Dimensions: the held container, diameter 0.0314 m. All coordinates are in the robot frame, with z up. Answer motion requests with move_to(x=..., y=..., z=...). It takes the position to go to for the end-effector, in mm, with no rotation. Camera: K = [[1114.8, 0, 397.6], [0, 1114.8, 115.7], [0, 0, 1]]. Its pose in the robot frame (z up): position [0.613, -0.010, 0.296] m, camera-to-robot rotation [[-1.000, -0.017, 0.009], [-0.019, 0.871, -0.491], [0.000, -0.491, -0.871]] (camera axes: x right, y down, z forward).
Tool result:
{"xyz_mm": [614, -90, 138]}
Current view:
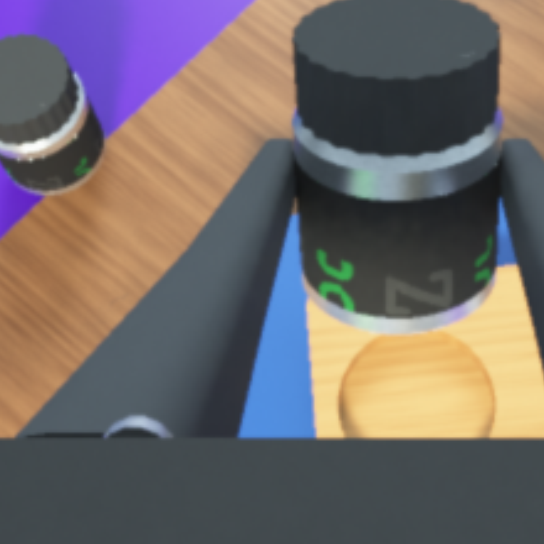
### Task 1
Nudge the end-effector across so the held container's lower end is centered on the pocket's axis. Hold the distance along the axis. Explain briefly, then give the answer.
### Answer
Now at [614, -90, 138]
Move by [-4, -2, 0]
x: 614 - 4 = 610
y: -90 - 2 = -92
z: 138 + 0 = 138
Answer: move_to(x=610, y=-92, z=138)
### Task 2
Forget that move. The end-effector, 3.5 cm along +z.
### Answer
move_to(x=614, y=-90, z=173)
